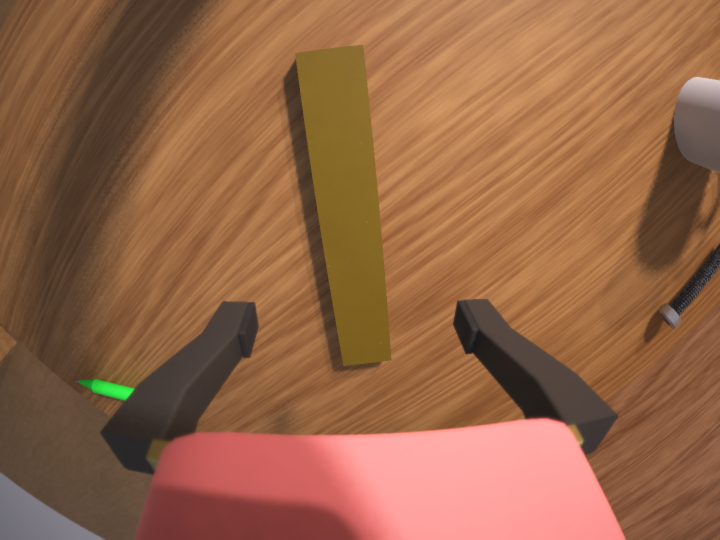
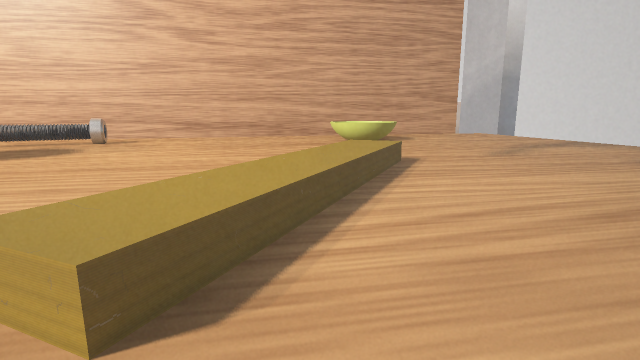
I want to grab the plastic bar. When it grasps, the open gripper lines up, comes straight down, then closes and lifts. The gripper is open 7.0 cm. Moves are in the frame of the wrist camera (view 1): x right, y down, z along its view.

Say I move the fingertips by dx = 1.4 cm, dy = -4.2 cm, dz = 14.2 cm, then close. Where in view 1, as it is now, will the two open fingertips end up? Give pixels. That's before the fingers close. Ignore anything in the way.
[330, 233] and [425, 233]

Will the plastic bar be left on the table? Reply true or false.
true

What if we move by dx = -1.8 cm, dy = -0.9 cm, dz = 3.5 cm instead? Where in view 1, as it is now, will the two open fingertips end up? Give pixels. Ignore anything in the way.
[240, 284] and [395, 283]

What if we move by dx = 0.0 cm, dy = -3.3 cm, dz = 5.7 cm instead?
[288, 235] and [426, 235]
